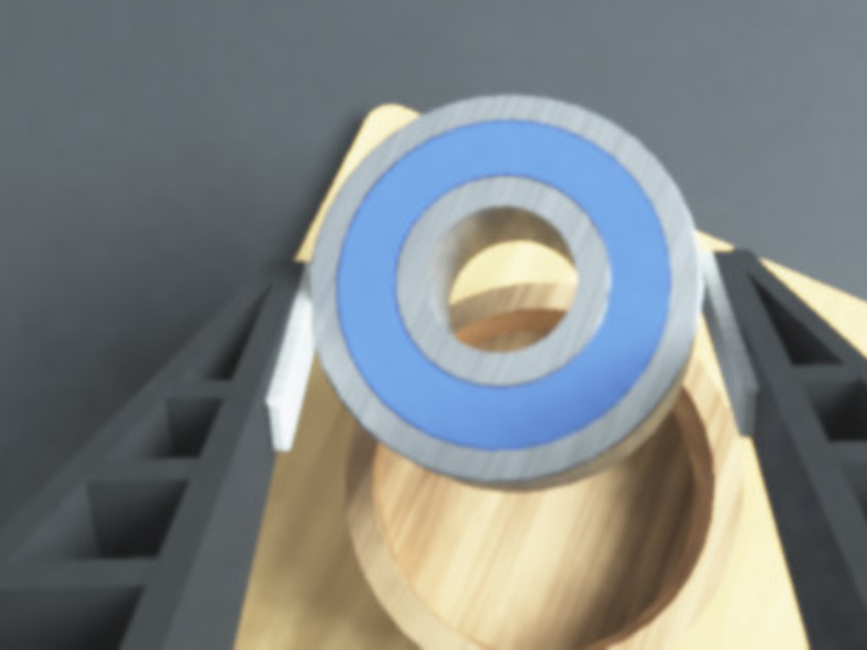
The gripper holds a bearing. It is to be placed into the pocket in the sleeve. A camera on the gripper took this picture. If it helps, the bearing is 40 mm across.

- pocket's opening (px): [545, 476]
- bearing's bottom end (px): [517, 308]
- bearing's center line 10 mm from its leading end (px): [506, 288]
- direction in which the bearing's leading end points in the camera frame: [0.12, 0.32, 0.94]
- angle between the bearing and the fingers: 42.2°
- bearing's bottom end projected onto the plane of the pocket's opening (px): [513, 333]
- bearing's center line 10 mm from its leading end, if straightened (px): [520, 287]

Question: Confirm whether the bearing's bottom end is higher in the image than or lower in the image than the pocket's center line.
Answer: higher

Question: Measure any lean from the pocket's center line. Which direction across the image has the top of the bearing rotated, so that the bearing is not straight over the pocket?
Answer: Left

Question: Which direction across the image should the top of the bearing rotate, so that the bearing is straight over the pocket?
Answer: Right

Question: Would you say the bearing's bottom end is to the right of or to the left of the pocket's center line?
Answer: left

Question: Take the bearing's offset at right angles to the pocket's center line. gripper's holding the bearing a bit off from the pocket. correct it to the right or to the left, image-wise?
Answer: to the right

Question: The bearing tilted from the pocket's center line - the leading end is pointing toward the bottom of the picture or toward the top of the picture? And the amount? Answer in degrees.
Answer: up, 0.3°
